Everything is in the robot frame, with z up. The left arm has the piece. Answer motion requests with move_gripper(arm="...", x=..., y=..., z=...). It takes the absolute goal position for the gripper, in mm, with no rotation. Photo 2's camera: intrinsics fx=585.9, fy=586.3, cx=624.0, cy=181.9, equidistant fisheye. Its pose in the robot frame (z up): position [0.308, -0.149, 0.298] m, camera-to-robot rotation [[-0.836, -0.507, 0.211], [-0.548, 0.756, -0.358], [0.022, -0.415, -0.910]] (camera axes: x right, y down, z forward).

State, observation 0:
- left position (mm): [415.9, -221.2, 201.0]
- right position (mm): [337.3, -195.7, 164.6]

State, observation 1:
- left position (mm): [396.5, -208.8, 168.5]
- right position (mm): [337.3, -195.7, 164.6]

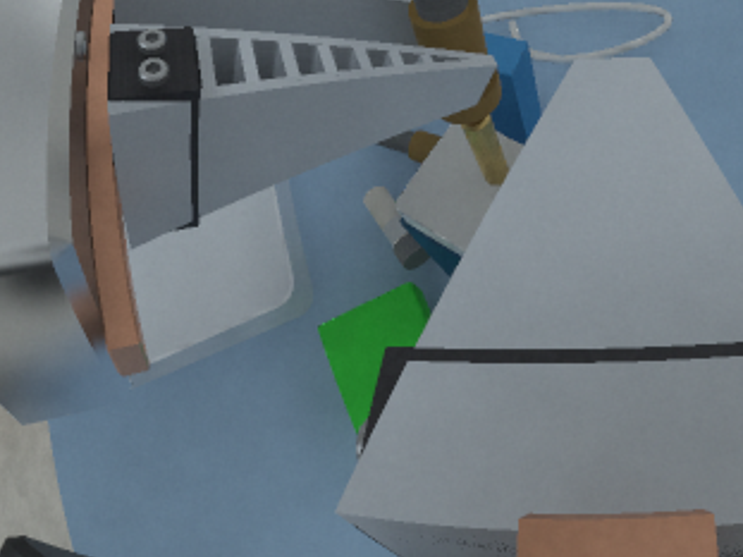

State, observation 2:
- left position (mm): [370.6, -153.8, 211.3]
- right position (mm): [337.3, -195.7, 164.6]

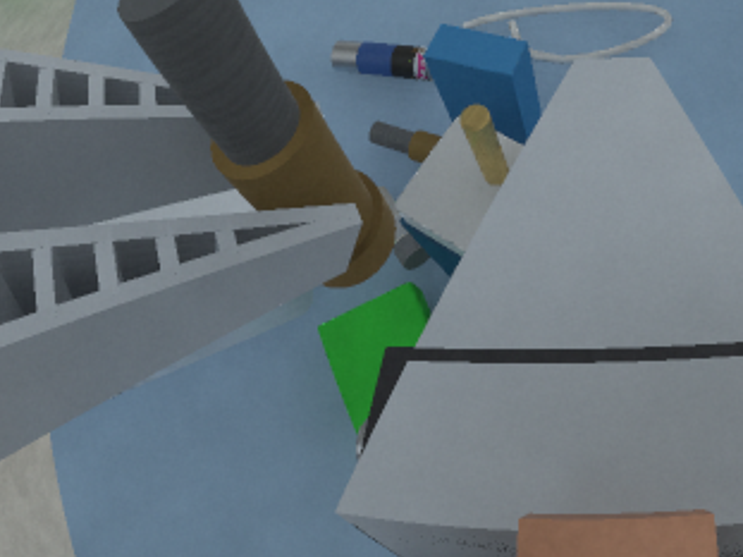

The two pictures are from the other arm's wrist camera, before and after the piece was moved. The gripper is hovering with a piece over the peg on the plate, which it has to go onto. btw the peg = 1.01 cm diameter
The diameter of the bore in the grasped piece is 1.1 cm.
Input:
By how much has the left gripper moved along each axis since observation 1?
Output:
[-25.9, 55.0, 42.8]
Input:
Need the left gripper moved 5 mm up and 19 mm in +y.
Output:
move_gripper(arm="left", x=370.6, y=-134.8, z=216.3)
